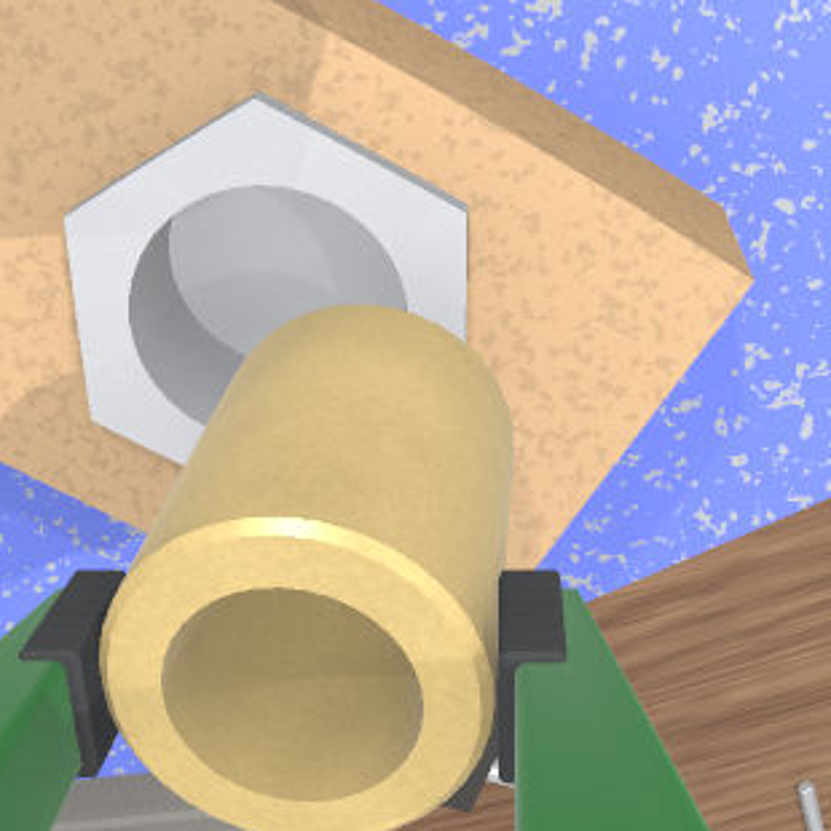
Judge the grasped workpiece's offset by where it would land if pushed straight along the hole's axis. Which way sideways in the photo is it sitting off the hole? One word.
right

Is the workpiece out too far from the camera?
Yes

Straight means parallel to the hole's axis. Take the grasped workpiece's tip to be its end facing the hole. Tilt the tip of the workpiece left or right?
Left

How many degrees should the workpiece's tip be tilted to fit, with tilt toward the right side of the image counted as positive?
-3°

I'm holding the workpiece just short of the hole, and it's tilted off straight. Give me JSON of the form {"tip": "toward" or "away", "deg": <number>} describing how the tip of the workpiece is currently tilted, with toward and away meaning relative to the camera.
{"tip": "away", "deg": 3}

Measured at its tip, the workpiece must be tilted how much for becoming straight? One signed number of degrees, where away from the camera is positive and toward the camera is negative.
-3°

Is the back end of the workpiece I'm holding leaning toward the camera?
Yes.
